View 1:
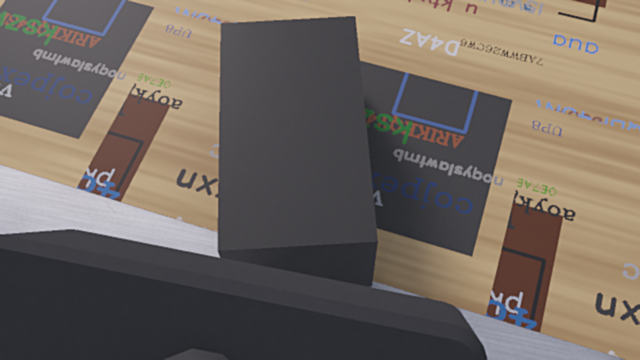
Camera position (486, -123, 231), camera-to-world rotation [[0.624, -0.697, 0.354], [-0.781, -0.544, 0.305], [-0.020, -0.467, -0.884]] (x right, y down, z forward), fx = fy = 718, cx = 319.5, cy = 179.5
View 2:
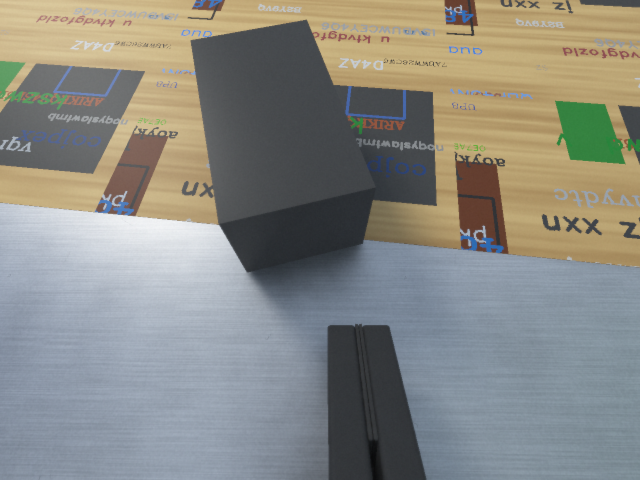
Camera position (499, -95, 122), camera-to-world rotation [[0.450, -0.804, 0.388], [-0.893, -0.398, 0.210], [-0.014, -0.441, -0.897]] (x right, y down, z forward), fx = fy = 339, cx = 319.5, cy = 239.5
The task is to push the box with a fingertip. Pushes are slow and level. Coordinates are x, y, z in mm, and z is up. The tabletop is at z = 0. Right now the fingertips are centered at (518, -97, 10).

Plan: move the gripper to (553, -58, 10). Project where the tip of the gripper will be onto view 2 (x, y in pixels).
(301, 217)

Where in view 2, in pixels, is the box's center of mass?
(277, 143)

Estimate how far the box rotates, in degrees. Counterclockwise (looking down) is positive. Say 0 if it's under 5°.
0

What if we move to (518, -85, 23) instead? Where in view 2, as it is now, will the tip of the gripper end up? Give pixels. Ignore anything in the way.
(322, 325)

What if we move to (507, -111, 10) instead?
(386, 408)

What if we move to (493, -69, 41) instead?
(206, 375)

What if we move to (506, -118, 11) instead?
(405, 423)
